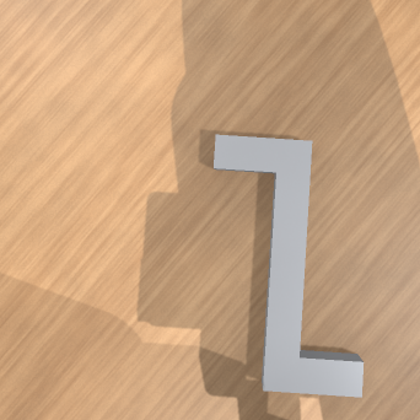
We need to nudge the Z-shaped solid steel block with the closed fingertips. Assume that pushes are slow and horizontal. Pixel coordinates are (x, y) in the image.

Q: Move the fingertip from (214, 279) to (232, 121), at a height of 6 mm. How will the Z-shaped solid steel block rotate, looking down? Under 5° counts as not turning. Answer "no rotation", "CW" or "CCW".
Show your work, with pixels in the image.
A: In the image, it goes mostly up.
The center of mass is at (286, 262).
The push's line passes left of the center of mass.
Pushing up, left of the center of mass, turns it clockwise.
Answer: CW
